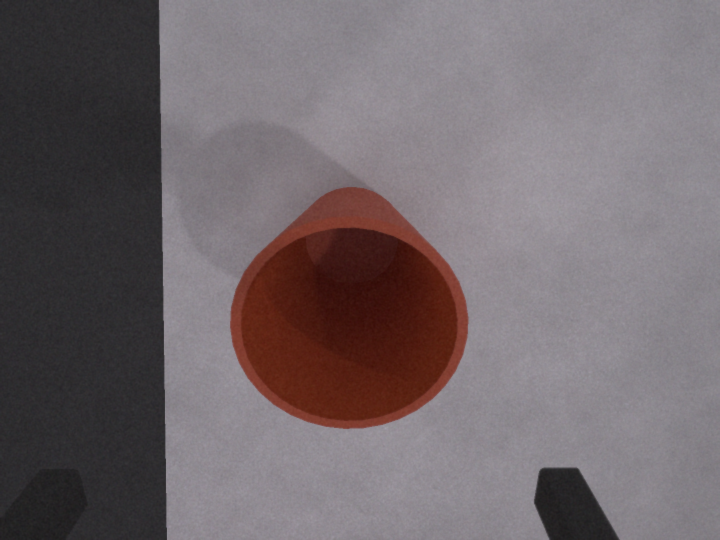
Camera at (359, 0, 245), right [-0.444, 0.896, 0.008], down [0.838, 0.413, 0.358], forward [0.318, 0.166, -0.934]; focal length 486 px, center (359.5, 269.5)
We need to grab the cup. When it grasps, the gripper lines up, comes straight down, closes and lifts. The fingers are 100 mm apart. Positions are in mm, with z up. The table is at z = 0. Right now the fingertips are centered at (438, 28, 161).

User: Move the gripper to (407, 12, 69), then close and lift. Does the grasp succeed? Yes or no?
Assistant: No

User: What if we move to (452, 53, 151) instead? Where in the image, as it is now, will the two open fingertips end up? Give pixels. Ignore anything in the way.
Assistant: (187, 528) and (572, 526)
